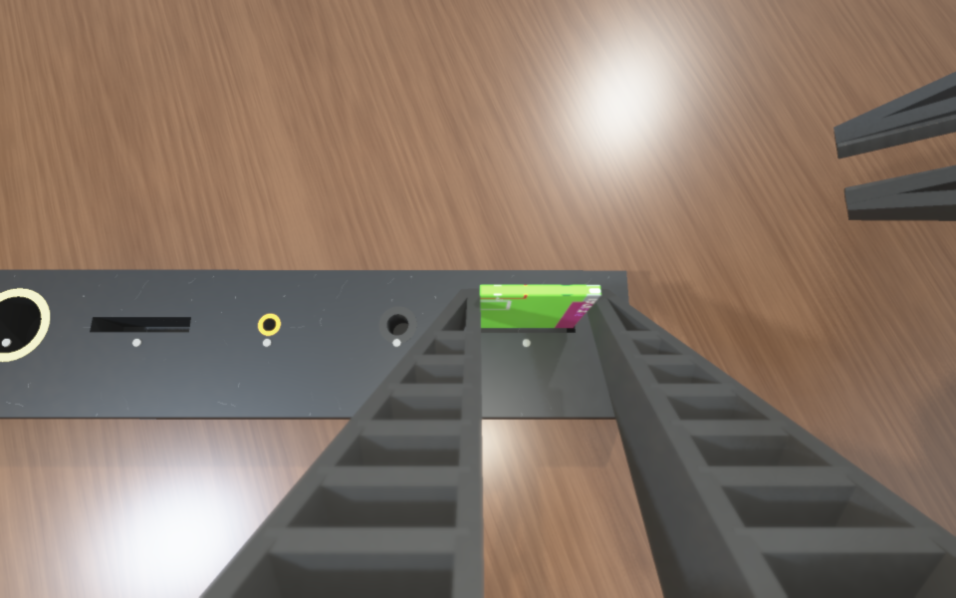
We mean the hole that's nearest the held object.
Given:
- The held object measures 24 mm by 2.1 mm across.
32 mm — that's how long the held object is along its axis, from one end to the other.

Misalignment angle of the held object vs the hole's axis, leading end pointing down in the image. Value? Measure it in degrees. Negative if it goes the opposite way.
0
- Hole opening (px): (525, 324)
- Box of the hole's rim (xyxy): [476, 317, 575, 332]
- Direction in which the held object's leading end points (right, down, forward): [0.00, 0.26, 0.97]
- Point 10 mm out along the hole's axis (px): (529, 316)
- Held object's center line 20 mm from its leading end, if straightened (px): (534, 304)
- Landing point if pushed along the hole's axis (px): (525, 326)
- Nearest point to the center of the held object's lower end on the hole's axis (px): (526, 322)
